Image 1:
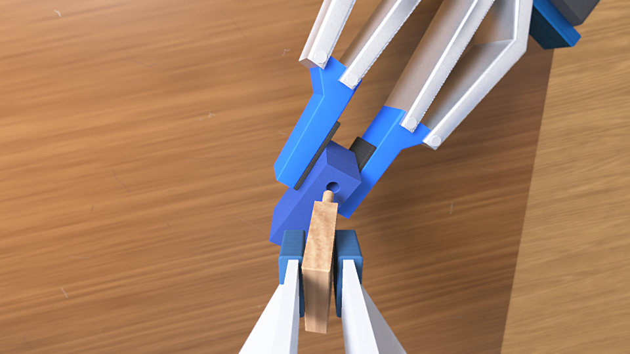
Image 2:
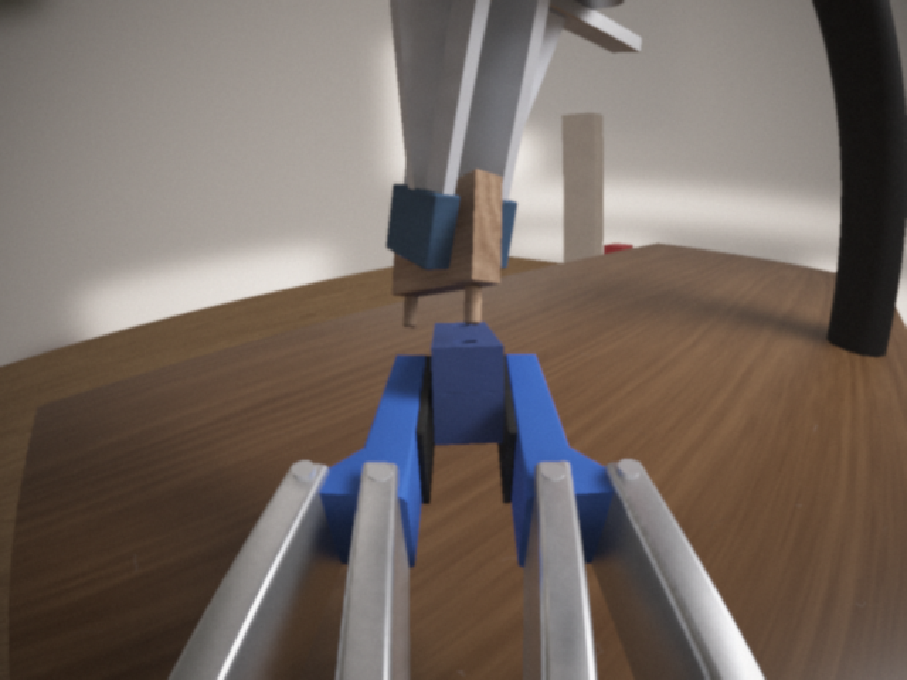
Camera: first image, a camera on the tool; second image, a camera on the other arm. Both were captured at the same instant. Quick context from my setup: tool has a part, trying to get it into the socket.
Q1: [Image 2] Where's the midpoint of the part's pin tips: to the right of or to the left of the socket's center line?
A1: left
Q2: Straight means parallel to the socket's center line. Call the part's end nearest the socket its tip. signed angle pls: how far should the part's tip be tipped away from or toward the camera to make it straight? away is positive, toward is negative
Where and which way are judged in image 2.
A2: +9.9°
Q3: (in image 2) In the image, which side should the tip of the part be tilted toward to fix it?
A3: Right
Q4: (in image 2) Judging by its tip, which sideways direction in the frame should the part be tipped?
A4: Right
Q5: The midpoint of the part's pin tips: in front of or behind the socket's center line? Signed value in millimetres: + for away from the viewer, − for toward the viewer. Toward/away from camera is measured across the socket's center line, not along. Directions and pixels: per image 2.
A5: -1.8
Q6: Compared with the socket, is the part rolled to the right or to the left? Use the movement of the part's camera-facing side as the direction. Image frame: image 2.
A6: right
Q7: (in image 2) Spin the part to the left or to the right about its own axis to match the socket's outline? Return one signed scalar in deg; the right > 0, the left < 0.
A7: -31.8
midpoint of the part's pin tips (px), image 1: x=327, y=220
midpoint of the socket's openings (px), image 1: x=311, y=213
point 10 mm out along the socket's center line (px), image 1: x=312, y=229
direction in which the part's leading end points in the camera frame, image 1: [0.14, -0.65, 0.75]
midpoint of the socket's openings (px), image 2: x=462, y=332
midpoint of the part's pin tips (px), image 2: x=437, y=326
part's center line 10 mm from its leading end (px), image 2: x=439, y=290
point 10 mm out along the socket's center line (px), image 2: x=462, y=297
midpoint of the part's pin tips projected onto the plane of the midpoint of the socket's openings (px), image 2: x=437, y=334
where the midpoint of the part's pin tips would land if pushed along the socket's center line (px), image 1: x=327, y=217
